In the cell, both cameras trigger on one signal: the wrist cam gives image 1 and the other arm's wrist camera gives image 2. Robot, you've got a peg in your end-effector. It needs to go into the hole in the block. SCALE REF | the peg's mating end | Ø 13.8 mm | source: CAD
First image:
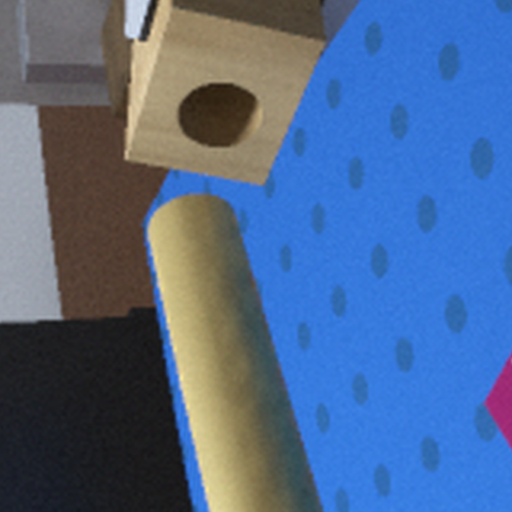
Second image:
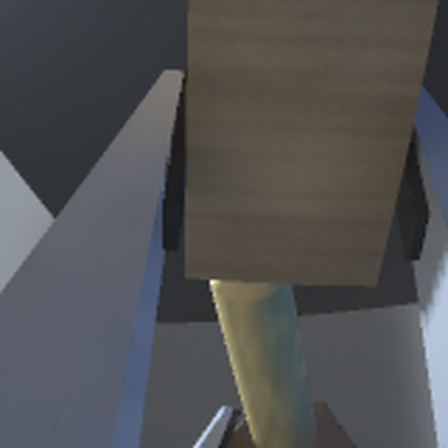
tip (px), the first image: (189, 215)
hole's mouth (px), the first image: (219, 115)
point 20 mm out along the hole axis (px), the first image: (222, 198)
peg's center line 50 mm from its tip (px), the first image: (263, 501)
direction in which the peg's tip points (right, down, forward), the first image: [-0.24, -0.73, 0.64]
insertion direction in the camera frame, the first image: [-0.06, -0.73, 0.68]
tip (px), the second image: (247, 263)
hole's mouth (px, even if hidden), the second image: (285, 183)
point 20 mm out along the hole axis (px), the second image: (276, 263)
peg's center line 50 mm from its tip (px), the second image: (278, 408)
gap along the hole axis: 23 mm
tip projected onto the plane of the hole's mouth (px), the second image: (254, 172)
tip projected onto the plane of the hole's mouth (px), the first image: (189, 119)
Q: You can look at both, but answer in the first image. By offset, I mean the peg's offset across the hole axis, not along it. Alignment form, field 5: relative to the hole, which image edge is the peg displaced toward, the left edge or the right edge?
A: Left edge
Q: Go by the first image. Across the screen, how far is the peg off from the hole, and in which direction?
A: 5 mm to the left
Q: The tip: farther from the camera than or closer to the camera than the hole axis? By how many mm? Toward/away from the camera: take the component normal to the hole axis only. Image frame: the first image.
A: farther, 1 mm
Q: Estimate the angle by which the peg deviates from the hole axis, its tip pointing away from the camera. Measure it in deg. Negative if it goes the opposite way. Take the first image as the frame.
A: -1.3
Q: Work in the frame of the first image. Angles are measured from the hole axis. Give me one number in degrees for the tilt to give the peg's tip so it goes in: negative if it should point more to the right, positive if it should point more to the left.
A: -10.2°
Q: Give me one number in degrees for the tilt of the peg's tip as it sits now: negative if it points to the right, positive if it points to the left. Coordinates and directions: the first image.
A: +10.2°
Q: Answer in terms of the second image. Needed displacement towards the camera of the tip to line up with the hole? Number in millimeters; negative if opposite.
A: 2
